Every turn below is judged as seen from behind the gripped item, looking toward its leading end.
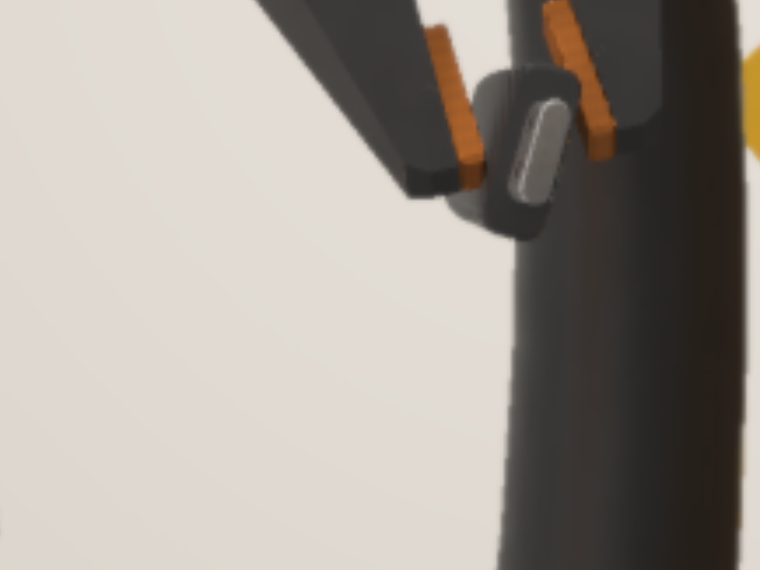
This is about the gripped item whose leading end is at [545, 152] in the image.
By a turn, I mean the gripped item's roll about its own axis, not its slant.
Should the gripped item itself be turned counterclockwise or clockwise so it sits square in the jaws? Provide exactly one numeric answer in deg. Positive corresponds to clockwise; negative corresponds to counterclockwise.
+28
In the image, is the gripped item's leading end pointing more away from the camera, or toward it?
toward
